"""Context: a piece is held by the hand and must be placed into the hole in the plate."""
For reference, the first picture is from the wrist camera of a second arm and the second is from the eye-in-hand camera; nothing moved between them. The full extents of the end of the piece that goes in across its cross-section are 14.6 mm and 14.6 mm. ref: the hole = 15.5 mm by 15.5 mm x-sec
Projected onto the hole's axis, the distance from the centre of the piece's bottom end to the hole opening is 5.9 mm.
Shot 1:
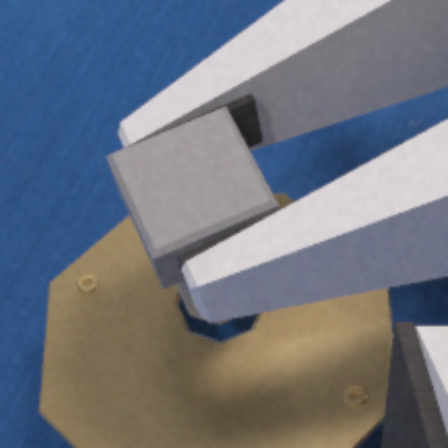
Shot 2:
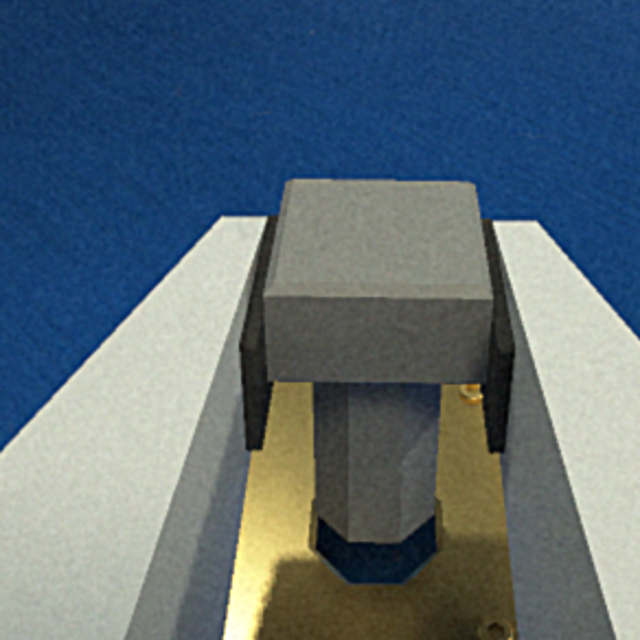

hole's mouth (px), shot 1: [220, 301]
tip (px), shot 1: [219, 287]
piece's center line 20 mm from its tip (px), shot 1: [205, 236]
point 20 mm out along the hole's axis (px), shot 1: [214, 248]
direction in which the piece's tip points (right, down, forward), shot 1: [0.13, 0.50, 0.86]
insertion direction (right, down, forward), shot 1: [0.06, 0.53, 0.85]
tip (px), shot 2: [375, 493]
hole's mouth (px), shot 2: [376, 523]
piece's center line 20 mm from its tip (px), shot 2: [377, 370]
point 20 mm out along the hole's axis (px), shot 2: [378, 416]
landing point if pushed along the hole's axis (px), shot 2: [374, 523]
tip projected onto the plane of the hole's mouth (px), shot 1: [220, 302]
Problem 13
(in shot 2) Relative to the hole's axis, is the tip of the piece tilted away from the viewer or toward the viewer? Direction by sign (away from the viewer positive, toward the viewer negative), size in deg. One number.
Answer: -4
